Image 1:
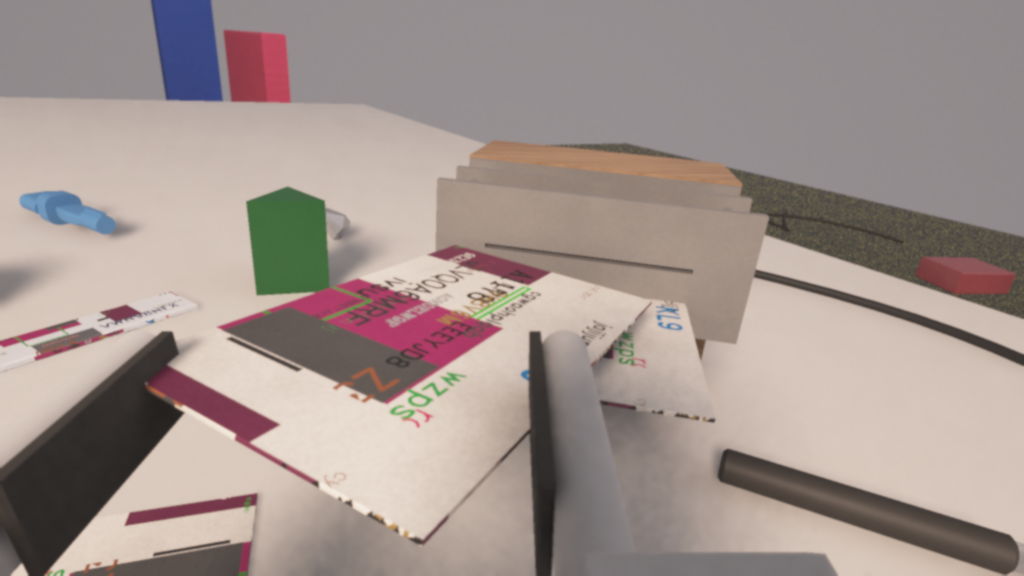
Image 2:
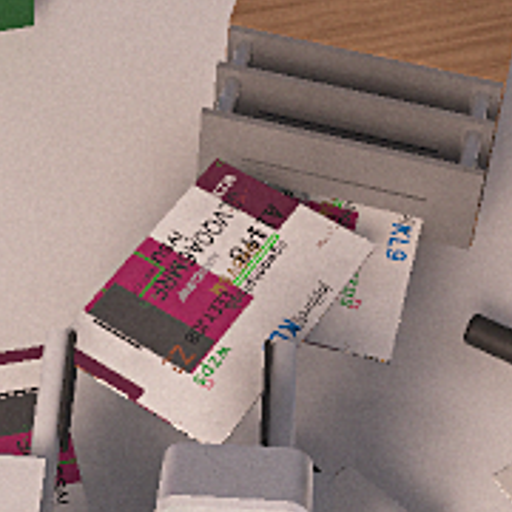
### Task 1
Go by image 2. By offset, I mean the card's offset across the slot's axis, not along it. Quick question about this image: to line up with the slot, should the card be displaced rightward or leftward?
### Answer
It should be displaced rightward.
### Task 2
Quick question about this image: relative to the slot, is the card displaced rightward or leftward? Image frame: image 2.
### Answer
It's displaced leftward.
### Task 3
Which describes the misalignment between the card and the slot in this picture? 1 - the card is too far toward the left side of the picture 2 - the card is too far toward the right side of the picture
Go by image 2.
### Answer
1
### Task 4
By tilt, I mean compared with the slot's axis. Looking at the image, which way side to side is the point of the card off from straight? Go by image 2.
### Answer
Right
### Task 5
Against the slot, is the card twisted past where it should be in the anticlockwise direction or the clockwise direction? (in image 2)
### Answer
clockwise
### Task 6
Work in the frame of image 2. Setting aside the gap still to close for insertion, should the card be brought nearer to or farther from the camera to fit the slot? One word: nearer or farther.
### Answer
nearer
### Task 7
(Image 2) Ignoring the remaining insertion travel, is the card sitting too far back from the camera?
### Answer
Yes.
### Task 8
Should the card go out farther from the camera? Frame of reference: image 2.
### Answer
No
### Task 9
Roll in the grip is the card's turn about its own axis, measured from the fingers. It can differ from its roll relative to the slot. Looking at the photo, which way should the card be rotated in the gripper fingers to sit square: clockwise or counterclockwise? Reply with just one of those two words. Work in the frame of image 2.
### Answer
counterclockwise
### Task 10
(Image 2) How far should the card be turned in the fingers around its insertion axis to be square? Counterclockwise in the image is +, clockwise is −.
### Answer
8°
